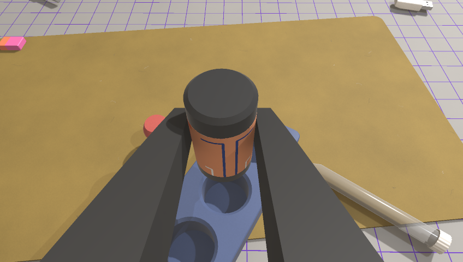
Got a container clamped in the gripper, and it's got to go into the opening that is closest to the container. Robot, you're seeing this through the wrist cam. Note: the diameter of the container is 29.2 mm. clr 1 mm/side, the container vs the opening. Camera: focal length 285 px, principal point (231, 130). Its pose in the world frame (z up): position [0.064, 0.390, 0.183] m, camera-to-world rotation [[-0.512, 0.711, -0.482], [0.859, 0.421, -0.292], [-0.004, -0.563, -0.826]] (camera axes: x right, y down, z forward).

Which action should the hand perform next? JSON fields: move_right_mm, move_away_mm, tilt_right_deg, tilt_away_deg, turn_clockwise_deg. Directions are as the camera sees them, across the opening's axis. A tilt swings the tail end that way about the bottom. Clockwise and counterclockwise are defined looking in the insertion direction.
{"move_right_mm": -0.3, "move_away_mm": -0.2, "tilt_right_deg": 0, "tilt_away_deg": 0, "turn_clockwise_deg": 0}

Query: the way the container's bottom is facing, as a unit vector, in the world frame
[0.00, 0.00, -1.00]

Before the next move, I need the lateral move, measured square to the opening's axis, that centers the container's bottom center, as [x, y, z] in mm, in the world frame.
[0.3, -0.1, 0.0]

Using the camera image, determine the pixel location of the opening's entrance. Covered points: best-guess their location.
(225, 188)

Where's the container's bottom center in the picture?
(224, 158)

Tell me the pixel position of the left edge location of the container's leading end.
(200, 159)

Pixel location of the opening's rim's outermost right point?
(248, 187)

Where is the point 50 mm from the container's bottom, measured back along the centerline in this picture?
(220, 97)

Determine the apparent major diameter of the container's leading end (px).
47 px

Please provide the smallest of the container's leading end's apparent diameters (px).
41 px

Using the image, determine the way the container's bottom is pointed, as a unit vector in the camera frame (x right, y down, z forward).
[0.00, 0.56, 0.83]

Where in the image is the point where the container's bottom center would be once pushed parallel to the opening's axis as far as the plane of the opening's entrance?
(225, 188)
